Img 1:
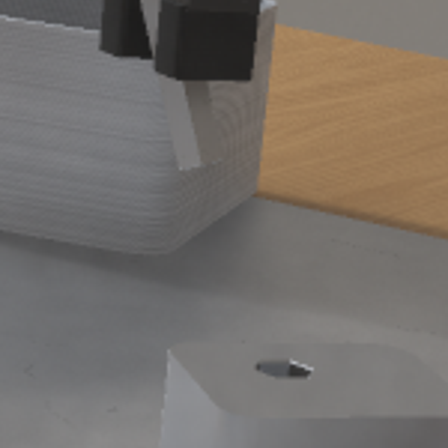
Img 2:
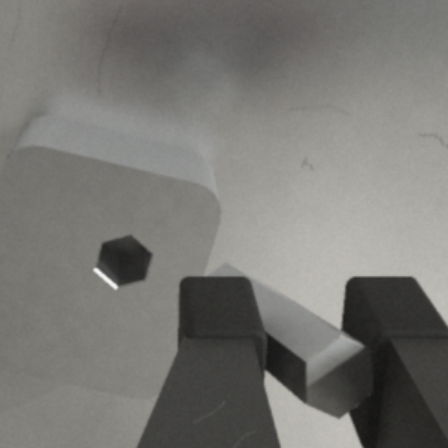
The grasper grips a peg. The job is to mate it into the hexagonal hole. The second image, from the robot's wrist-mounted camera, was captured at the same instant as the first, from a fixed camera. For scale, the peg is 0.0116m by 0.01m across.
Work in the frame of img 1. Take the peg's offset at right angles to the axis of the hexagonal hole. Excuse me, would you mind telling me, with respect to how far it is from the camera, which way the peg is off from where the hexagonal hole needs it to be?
Too far from the camera

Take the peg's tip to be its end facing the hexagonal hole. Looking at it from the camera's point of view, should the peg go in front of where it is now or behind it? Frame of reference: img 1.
front

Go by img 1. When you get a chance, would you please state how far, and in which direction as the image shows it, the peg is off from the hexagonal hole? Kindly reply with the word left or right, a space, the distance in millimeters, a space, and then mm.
left 22.4 mm

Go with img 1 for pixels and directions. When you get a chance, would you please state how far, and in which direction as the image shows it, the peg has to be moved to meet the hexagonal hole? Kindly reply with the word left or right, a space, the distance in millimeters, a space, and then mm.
right 22.4 mm

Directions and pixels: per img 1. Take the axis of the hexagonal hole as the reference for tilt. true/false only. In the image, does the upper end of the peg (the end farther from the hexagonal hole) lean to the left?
true

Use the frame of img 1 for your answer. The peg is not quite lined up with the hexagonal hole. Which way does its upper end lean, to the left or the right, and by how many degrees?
To the left, 19°

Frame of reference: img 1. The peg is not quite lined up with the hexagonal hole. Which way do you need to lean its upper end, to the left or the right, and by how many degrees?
To the right, 19°

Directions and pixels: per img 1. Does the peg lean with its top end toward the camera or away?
away

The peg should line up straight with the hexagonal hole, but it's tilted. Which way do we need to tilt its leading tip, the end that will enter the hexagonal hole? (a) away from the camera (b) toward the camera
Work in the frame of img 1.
a

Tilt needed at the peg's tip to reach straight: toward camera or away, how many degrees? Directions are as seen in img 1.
Away, 8°
